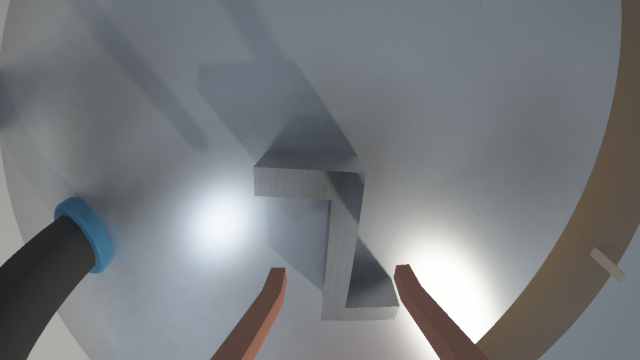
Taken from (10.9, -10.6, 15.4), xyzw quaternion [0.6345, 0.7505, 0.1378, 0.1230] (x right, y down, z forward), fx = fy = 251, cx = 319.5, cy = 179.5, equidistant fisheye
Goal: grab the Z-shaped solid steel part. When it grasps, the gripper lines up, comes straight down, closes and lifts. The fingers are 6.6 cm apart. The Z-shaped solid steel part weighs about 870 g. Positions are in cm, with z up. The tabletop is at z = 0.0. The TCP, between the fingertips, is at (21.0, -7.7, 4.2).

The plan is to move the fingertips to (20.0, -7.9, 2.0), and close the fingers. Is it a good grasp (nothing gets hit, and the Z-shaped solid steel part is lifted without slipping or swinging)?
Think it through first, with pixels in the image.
Open fingertips: (288, 240) and (389, 238)
Their height above the table: 2.0 cm
Way in: clear.
The fingers overlap it by 1.2 cm from their tips.
Width at the pads: 1.6 cm
Once gripped, the pads press on it head-on.
Weight: about 870 g
Center of mass: (338, 248), 0.9 cm horizontally from the middle of where it's gripped
The pads can hold that.
Answer: Yes

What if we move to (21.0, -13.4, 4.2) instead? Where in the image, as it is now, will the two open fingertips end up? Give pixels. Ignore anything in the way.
(197, 256) and (301, 262)

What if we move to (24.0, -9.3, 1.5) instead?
(266, 275) and (354, 275)

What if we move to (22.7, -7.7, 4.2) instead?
(284, 293) and (385, 291)

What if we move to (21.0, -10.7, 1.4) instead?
(248, 240) and (344, 241)

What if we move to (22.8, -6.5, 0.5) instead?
(305, 260) and (390, 258)
